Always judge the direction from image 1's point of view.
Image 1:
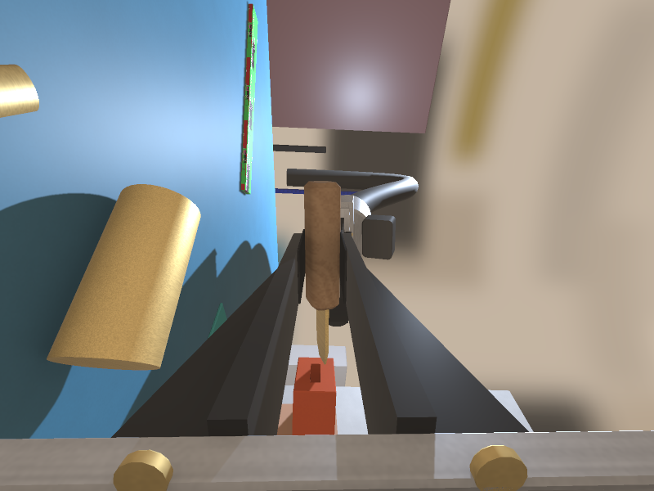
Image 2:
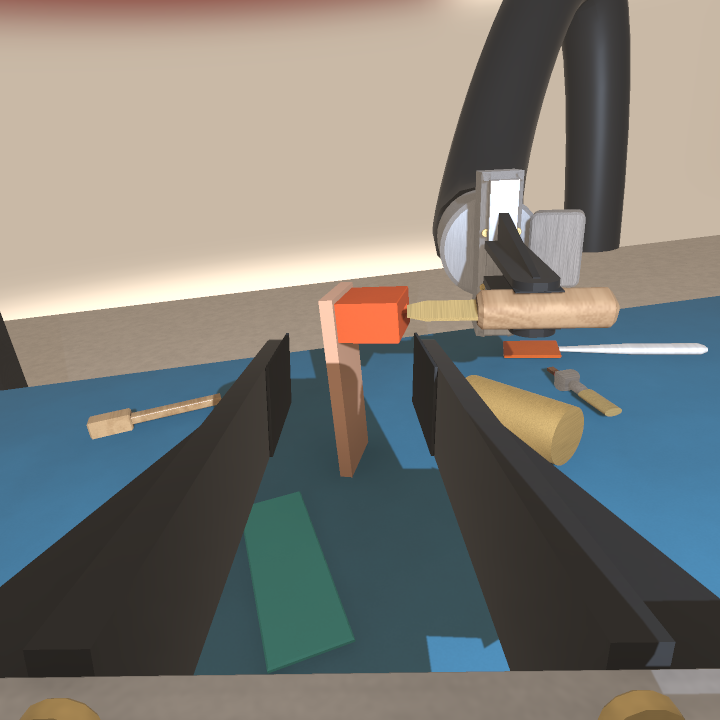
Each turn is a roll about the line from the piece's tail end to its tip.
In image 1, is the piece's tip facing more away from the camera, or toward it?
away

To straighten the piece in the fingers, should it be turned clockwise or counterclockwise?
clockwise
